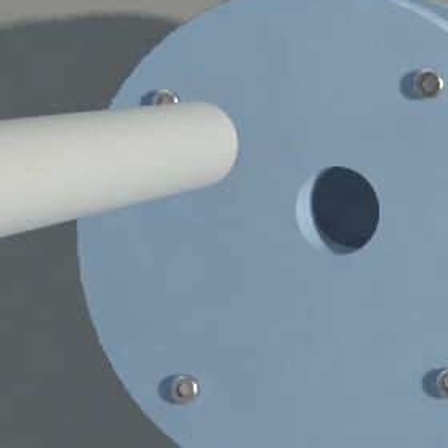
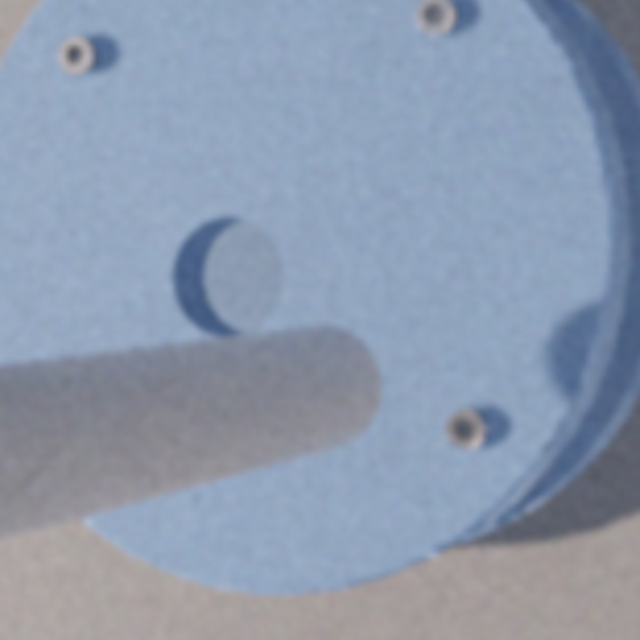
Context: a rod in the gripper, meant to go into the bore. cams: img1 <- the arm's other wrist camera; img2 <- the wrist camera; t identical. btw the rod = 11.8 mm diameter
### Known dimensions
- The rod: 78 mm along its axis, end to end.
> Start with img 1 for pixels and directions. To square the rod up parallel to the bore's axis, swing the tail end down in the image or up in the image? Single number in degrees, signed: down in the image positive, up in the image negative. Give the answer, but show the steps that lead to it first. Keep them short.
Tip at (200, 143)
30 mm back along its center line: (81, 164)
If it were straight, that would be at (80, 165)
The difference has a component of 1.4 px up in the image
At about 8.74 px/mm, that's 1.4 / 8.74 = 0.2 mm
Its tail end leans asin(0.2 / 30) = 0° that way
Answer: 0
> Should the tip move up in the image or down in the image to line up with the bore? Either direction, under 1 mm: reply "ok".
Down
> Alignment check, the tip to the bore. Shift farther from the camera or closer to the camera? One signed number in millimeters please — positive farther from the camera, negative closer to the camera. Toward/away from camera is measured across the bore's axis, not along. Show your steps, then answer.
Img 1: tip at (200, 143), bore at (337, 210)
Img 2: tip at (327, 386), bore at (227, 277)
Let g be the gap along the axis, d the offset away from img 1's camera, and s the offset downward in img 1
s ≈ -14.1 mm
In img 1 it looks 14.3 mm out along the axis: 0.37 g + 0.92 d + 0.09 s = 14.3
In img 2 it looks -8.9 mm out along the axis: 0.47 g - 0.86 d + 0.2 s = -8.9
Solving: g = 10.4 mm, d = 12.7 mm
Answer: -12.7
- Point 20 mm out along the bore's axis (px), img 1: (282, 232)
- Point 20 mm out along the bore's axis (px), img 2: (122, 282)
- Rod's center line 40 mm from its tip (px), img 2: (92, 432)
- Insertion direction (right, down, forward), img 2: [0.22, 0.02, 0.98]
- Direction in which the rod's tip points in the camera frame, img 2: [0.22, 0.02, 0.97]
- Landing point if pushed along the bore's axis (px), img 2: (372, 378)
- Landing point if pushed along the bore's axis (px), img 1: (232, 137)
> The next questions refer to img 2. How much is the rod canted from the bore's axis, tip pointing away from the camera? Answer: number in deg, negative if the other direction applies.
0
